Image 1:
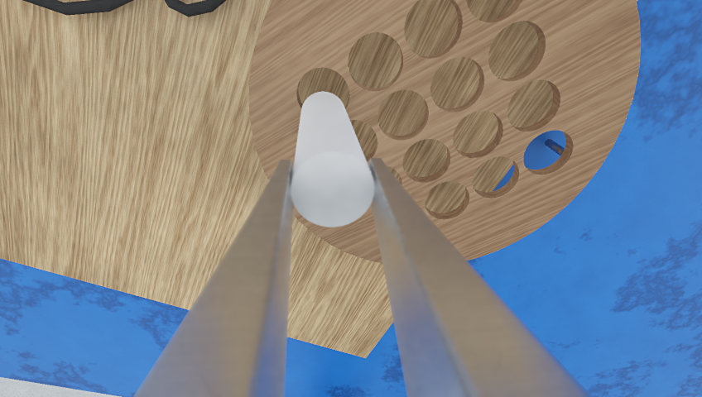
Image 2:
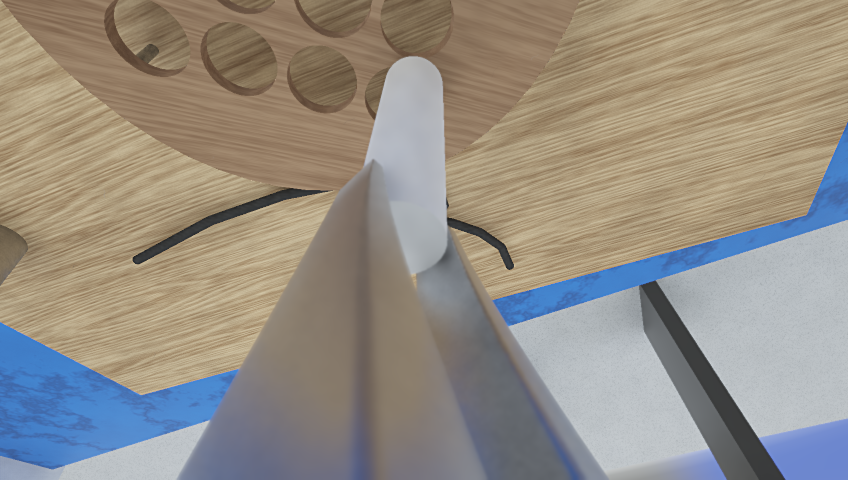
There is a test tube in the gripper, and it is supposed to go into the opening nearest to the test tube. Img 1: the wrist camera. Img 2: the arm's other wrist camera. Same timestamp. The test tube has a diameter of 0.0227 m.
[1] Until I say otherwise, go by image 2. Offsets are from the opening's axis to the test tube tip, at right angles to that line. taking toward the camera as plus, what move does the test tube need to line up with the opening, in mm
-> -5.5 mm
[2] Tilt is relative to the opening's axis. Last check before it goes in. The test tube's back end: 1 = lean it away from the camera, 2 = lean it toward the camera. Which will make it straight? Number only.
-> 1
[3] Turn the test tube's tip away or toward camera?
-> toward
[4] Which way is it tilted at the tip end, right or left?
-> right
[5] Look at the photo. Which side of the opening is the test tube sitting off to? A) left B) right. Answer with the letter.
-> B
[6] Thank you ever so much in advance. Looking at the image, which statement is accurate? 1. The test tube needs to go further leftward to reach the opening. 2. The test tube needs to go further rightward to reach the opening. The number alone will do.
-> 1
